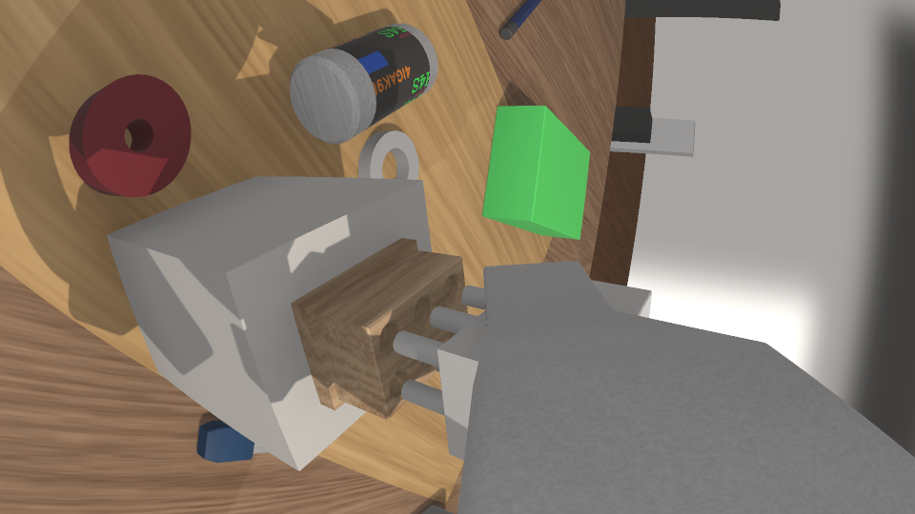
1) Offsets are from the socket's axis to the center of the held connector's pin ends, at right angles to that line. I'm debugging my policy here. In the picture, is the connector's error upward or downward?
Downward
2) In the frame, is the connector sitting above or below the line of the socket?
Below
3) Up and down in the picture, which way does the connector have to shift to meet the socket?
Up
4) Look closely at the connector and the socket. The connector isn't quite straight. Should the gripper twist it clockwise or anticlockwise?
anticlockwise
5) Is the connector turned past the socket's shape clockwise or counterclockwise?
clockwise
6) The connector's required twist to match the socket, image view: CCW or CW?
CCW
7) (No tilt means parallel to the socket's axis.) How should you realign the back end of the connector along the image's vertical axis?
Tilt it up
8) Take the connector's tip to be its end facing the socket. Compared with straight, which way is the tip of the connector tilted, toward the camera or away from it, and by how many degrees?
Away from the camera, 2.3°
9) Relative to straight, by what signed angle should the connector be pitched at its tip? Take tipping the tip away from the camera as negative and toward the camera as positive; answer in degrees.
+2.3°
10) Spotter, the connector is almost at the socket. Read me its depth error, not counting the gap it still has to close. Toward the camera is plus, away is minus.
+1 mm
